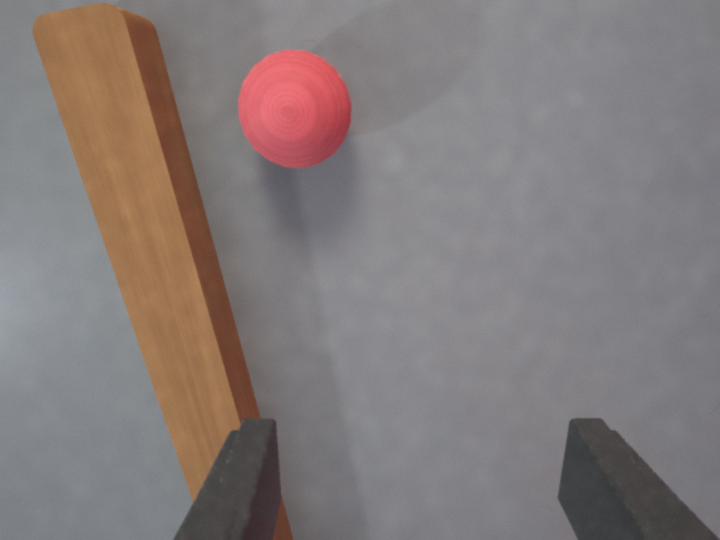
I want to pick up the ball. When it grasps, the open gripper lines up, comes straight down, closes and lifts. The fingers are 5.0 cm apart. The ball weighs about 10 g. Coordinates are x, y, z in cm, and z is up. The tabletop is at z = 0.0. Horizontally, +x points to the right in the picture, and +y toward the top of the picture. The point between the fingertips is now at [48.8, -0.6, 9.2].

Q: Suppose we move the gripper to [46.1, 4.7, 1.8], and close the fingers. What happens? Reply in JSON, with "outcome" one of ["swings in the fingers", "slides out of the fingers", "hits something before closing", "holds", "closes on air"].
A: {"outcome": "holds"}

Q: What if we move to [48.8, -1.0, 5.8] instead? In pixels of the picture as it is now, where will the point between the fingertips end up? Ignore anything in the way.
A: [404, 377]

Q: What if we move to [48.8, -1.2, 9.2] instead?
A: [419, 487]
